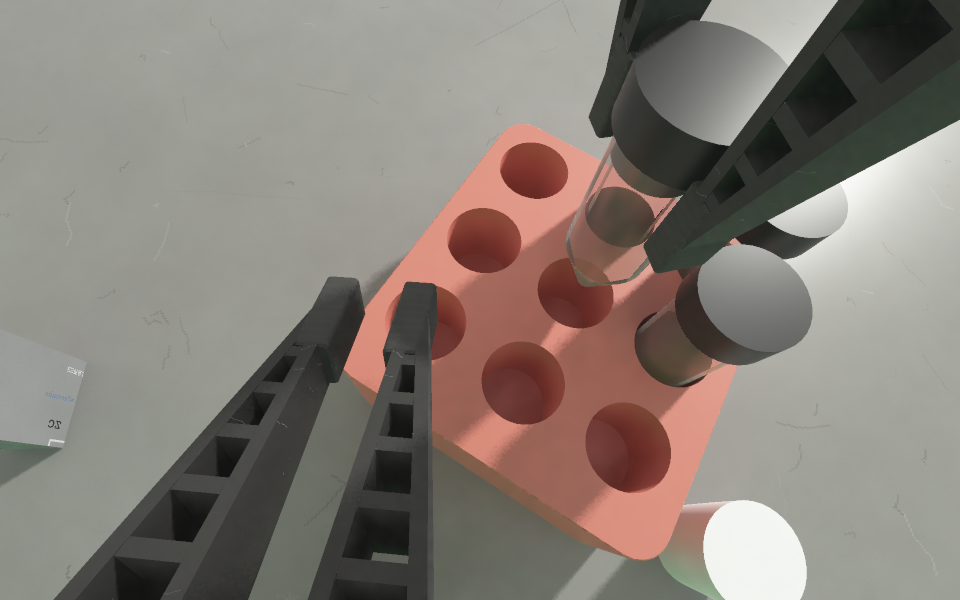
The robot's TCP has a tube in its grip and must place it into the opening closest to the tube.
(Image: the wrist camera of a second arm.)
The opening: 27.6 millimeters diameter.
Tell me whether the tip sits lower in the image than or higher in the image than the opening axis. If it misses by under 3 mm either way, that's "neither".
neither

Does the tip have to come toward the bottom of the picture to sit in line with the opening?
Yes

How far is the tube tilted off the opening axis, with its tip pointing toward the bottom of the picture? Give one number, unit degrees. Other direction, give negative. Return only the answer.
0

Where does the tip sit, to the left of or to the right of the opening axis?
Right

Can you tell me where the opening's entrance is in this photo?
[575, 291]

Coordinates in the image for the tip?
[586, 278]

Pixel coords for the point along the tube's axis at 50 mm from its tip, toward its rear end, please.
[644, 190]

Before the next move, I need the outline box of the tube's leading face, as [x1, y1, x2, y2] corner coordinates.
[577, 270, 595, 286]

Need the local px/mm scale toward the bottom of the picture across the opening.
2.6

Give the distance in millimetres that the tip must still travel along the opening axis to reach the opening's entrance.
9.8 mm

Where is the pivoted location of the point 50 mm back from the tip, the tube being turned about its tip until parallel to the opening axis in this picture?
[644, 190]

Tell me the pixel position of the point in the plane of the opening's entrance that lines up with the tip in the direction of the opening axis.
[578, 290]
